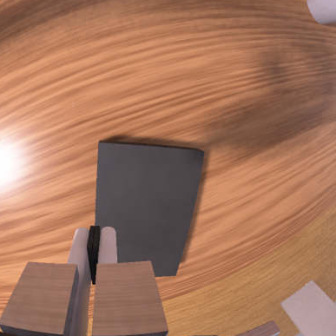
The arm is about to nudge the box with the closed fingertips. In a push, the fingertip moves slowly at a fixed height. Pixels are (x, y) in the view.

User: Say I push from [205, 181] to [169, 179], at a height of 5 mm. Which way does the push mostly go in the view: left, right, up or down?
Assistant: left

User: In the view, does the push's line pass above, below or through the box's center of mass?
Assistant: Above it

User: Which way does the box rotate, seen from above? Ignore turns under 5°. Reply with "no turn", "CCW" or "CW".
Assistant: CCW
